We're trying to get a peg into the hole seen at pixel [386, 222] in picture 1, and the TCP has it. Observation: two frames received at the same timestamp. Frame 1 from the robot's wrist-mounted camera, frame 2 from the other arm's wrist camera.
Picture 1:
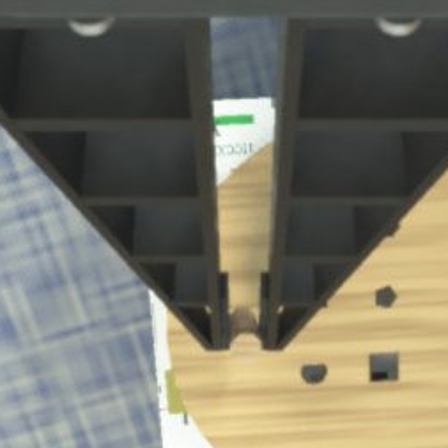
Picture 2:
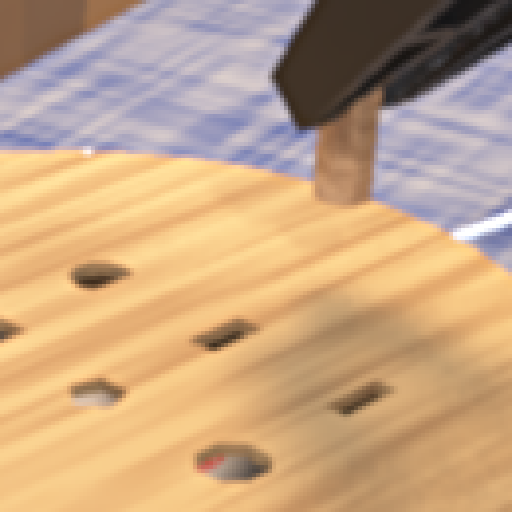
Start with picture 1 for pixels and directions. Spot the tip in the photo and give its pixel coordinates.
(242, 319)
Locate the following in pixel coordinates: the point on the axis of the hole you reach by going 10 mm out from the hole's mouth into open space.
(395, 228)
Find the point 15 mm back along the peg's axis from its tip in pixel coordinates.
(244, 334)
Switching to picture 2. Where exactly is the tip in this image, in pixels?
(341, 194)
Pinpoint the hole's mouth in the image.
(233, 462)
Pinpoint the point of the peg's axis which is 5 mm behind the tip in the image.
(345, 153)
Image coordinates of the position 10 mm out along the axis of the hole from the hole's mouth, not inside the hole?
(236, 374)
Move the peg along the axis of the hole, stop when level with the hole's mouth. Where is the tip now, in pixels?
(336, 278)
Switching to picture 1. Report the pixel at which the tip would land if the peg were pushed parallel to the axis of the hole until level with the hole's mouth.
(239, 309)
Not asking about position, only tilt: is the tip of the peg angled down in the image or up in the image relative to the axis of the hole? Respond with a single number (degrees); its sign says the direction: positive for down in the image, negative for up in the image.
1
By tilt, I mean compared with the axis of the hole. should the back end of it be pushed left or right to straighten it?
right
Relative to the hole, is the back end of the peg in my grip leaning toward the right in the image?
No
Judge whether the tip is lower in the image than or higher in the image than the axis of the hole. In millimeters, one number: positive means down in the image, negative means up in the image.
22
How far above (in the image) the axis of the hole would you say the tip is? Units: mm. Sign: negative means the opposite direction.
-22
